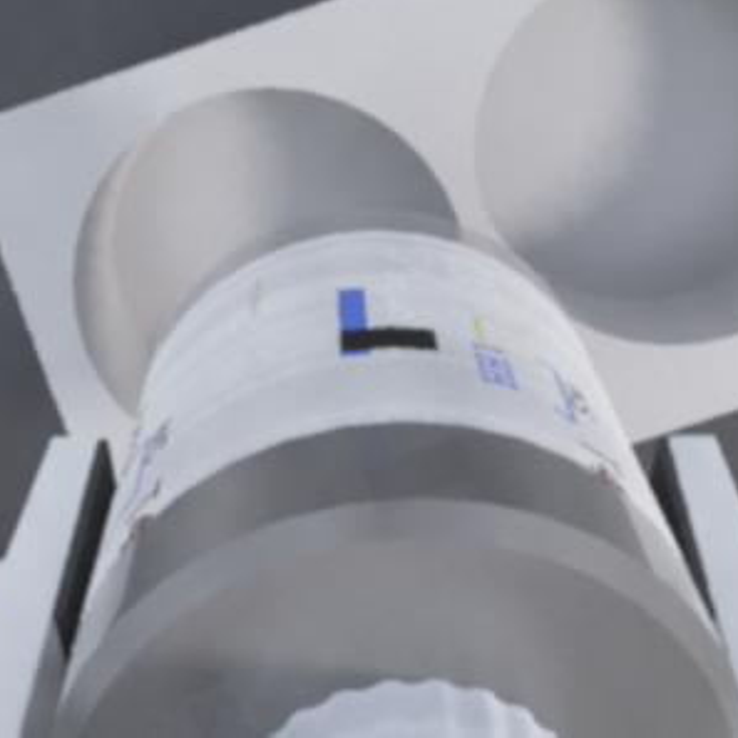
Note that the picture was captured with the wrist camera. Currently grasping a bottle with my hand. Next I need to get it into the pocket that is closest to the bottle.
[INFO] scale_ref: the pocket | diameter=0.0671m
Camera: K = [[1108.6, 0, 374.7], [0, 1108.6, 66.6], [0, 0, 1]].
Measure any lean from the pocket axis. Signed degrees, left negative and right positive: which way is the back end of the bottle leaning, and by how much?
+5°
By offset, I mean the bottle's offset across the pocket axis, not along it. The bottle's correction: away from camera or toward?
Toward the camera.
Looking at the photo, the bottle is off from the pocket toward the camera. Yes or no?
No
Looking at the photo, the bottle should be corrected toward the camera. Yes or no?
Yes
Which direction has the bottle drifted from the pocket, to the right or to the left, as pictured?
It has drifted to the right.
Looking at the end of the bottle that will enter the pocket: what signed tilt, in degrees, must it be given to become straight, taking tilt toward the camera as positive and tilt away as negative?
-10°
